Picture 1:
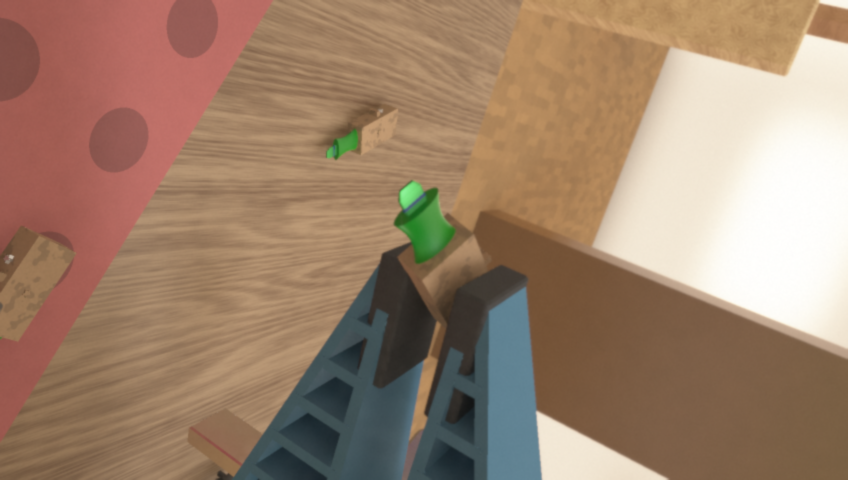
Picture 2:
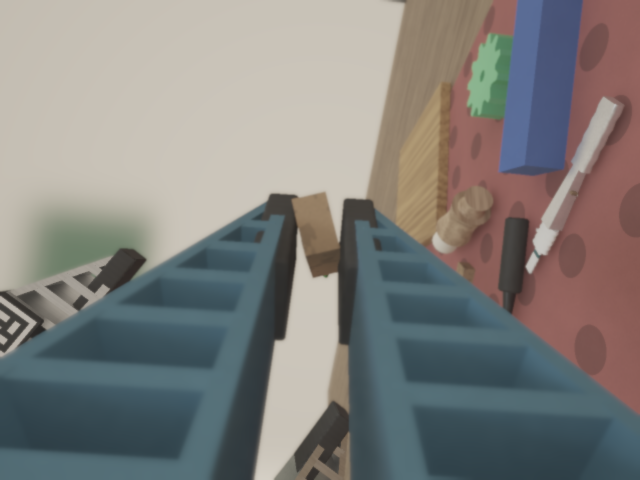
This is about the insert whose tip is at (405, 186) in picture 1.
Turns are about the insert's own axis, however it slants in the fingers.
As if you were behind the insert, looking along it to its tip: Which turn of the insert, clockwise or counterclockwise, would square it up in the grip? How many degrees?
Clockwise, 17°

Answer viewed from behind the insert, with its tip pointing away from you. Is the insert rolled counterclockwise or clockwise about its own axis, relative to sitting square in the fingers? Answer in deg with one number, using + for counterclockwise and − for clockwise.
17

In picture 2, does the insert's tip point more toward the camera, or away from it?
Away

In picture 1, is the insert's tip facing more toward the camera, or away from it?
Toward

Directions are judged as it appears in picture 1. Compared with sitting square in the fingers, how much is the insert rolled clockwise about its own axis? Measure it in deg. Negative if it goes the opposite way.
17

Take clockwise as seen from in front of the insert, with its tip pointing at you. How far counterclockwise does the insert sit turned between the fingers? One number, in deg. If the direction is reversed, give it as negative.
-17
